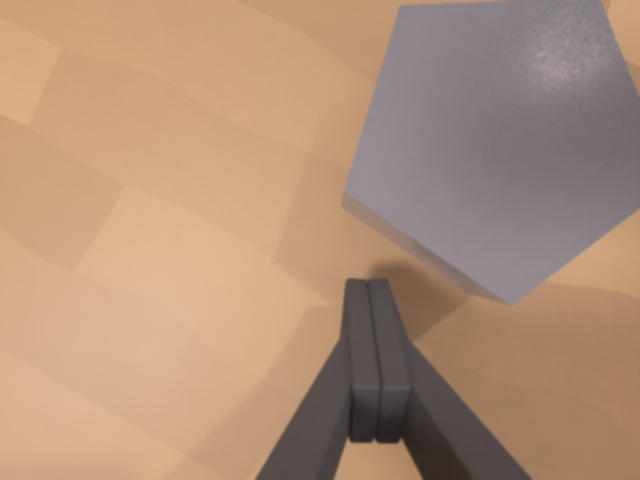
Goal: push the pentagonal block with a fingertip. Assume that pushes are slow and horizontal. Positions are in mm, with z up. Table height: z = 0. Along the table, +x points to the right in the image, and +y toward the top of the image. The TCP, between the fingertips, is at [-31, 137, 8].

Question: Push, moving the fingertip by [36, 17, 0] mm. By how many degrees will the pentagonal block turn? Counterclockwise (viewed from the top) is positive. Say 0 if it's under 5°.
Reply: 27
